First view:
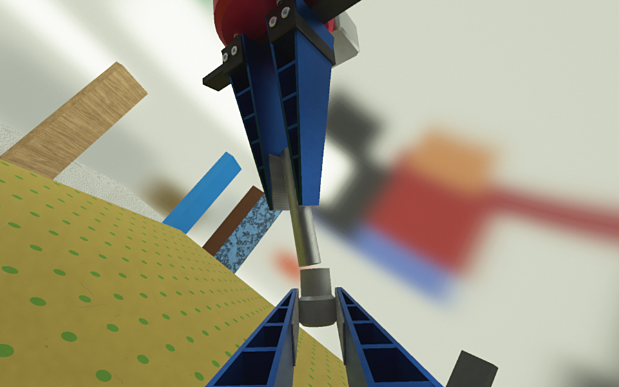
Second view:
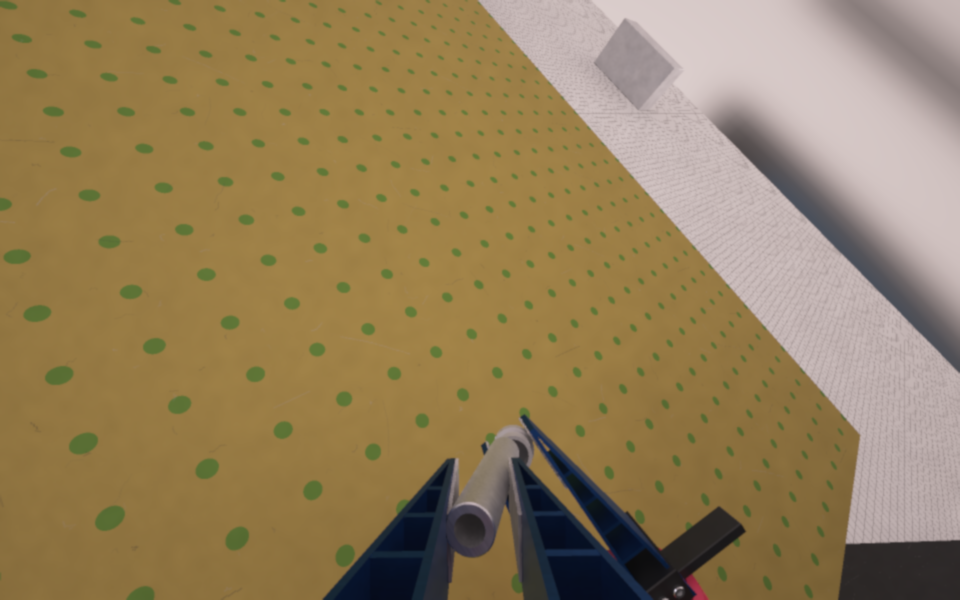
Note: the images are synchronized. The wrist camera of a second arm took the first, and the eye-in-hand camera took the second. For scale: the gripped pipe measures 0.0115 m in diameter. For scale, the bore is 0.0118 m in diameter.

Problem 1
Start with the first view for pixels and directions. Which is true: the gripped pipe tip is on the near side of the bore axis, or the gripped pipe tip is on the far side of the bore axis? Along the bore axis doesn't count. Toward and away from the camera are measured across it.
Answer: Far side
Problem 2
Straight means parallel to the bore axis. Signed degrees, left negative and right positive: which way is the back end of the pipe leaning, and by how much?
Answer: -7°
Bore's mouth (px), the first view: (314, 269)
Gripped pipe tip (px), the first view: (310, 264)
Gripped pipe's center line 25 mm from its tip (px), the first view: (301, 217)
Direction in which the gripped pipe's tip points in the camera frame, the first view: [0.18, 0.92, -0.34]
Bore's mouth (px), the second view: (513, 455)
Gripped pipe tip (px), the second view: (504, 452)
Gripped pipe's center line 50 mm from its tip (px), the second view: (481, 503)
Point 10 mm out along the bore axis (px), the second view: (513, 461)
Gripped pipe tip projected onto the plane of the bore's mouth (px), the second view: (504, 451)
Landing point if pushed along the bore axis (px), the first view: (310, 269)
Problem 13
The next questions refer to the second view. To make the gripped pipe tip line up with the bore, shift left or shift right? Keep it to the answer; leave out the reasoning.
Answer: Right
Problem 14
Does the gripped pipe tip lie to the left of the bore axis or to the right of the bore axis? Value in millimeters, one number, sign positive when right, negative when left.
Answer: -3.6
